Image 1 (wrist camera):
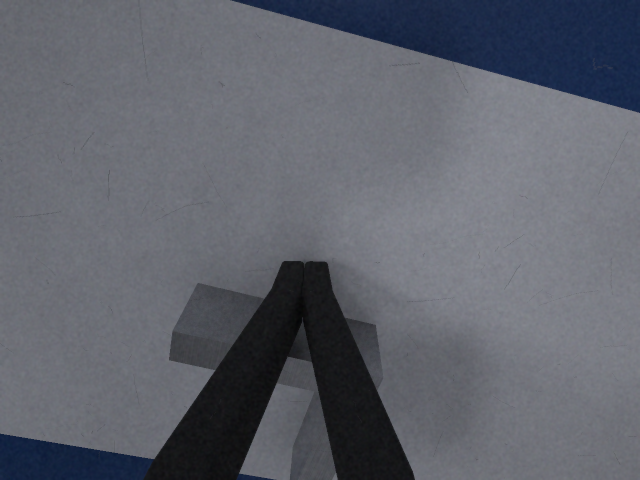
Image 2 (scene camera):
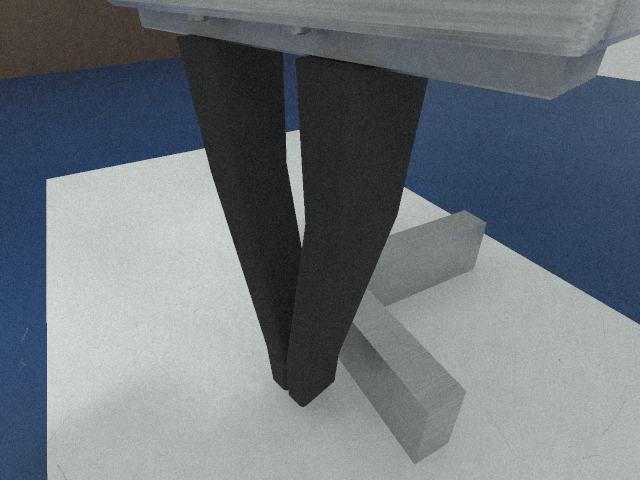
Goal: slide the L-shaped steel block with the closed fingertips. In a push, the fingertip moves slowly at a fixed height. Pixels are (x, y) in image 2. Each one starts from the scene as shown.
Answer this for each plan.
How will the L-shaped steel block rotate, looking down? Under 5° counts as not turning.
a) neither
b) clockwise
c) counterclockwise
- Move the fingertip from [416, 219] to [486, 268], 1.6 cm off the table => b
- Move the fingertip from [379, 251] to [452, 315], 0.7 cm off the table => b
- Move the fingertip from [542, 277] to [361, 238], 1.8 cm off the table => c
